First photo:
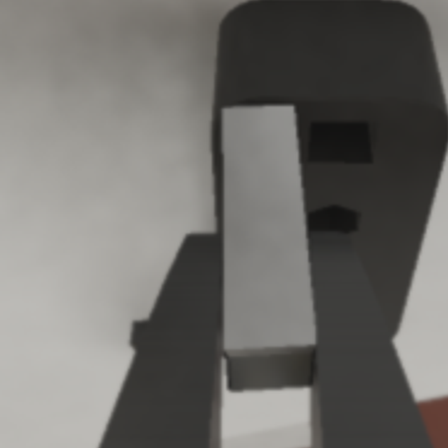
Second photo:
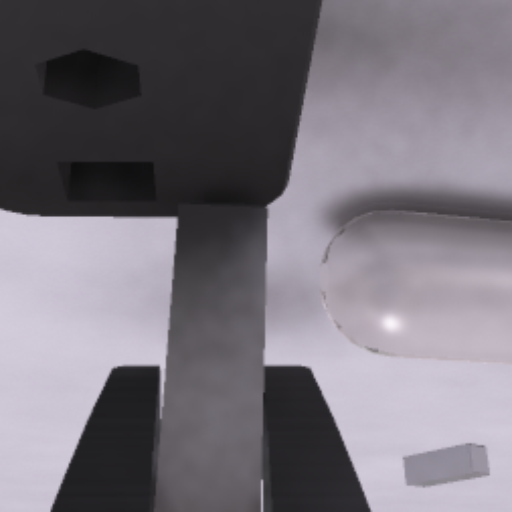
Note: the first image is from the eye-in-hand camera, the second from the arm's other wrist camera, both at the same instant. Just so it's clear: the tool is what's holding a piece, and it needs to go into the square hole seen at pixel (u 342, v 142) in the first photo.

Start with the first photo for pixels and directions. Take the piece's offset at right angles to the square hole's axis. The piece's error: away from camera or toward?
Toward the camera.
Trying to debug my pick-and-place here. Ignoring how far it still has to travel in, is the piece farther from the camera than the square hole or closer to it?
Closer
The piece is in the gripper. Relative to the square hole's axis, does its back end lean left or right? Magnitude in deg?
3° right
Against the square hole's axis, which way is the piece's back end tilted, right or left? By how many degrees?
3° right
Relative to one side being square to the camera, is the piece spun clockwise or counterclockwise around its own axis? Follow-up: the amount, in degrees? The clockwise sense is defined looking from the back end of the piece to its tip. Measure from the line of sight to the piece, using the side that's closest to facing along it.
2° clockwise
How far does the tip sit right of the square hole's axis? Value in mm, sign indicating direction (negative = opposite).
-13
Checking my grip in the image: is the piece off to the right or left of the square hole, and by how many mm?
Left, 13 mm
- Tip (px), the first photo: (258, 126)
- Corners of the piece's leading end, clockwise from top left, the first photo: (227, 107), (289, 105), (288, 144), (229, 146)
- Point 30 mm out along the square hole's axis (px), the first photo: (359, 338)
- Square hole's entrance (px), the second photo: (108, 182)
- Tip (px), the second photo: (222, 217)
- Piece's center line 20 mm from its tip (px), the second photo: (213, 394)
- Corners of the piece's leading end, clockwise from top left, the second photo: (183, 200), (262, 204), (259, 233), (185, 229)
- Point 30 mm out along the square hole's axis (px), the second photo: (88, 469)
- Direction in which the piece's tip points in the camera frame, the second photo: [0.05, -0.84, 0.55]
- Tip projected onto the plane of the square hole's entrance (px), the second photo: (222, 204)
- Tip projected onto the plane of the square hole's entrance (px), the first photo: (258, 117)
